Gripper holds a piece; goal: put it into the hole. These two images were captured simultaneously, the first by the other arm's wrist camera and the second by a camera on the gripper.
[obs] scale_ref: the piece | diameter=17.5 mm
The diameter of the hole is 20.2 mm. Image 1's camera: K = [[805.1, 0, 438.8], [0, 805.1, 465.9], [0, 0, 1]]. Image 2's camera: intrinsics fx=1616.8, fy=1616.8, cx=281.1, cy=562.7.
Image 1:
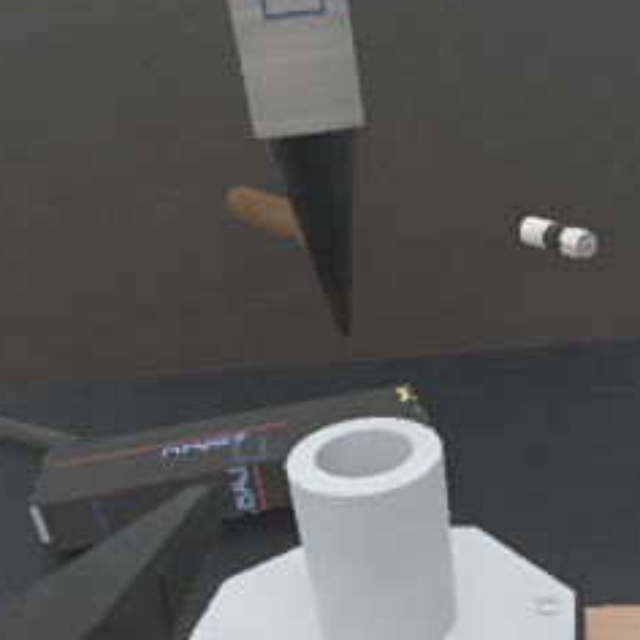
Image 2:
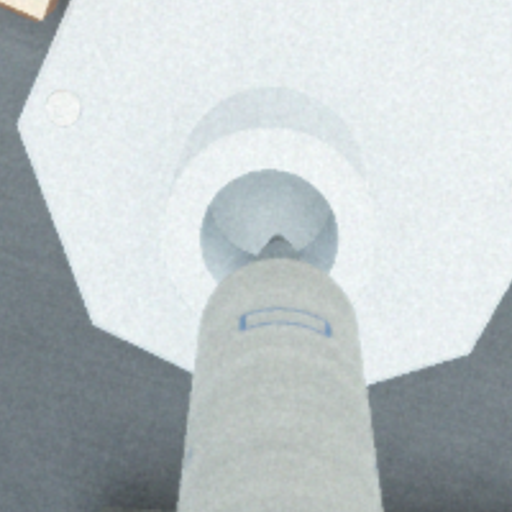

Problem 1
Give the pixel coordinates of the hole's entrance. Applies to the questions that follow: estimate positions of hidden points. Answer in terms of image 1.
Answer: [364, 452]
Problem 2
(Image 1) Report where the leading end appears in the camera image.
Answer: [345, 336]
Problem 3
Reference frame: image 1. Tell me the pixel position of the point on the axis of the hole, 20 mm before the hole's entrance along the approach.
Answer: [350, 360]
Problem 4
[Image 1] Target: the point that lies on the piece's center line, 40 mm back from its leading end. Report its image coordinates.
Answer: [303, 90]
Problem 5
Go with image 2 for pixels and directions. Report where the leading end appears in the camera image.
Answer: [278, 240]
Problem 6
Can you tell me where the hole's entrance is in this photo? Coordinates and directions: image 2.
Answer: [269, 239]
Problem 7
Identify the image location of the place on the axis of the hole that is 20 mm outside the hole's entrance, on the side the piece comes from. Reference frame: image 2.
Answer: [268, 273]
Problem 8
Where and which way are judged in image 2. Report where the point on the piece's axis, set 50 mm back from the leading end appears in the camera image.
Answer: [279, 392]
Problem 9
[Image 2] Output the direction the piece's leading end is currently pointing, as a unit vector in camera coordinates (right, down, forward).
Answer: [0.00, -0.48, 0.88]
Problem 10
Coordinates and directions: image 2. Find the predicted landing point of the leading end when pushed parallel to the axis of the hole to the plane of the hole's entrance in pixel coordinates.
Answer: [278, 198]
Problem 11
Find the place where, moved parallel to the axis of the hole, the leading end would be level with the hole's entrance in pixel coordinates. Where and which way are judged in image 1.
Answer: [364, 467]
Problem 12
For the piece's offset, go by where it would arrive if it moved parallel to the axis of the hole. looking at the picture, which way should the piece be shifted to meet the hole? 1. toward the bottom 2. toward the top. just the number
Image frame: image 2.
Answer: 1
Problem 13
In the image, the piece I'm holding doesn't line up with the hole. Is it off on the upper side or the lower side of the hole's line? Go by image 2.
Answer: upper
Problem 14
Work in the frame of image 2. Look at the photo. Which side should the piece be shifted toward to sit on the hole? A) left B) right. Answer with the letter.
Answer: A
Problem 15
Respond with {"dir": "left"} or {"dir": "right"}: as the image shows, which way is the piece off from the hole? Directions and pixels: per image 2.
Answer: {"dir": "right"}
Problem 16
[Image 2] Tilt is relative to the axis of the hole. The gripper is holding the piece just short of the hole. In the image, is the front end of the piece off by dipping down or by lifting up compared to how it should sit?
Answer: up
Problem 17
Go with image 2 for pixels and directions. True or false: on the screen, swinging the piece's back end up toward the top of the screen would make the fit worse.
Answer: False
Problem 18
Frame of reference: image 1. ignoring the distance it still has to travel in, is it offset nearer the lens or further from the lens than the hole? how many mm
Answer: nearer the lens, 6.1 mm
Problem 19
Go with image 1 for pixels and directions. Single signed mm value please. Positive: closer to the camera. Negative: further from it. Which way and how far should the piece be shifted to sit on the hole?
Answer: -6.1
